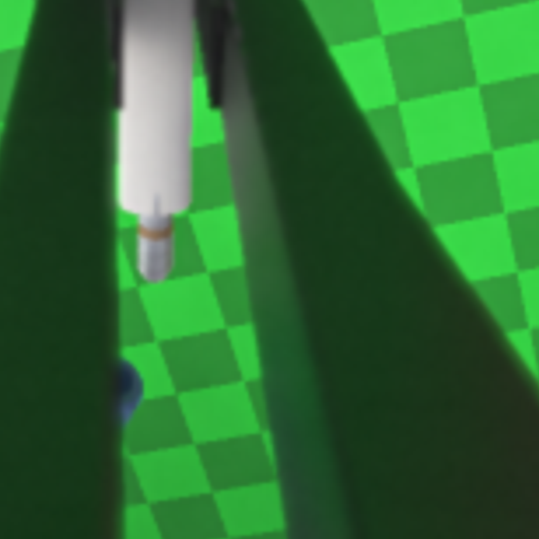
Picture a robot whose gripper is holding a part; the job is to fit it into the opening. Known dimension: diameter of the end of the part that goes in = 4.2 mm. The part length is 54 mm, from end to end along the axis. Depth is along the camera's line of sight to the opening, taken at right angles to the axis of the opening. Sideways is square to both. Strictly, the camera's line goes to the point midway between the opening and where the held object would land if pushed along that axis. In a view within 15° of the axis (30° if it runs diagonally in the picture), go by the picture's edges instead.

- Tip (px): [154, 275]
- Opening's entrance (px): [115, 377]
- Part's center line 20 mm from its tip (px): [156, 135]
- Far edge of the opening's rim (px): [123, 365]
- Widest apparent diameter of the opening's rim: 40 px
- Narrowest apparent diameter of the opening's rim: 29 px
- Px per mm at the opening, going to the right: 9.1
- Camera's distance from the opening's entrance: 14.3 cm
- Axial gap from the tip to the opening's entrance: 4.5 mm
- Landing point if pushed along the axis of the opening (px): [139, 300]
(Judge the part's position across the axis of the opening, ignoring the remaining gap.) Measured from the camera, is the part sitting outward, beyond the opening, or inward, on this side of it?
Outward
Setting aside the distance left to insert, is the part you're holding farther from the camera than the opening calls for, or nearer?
Farther
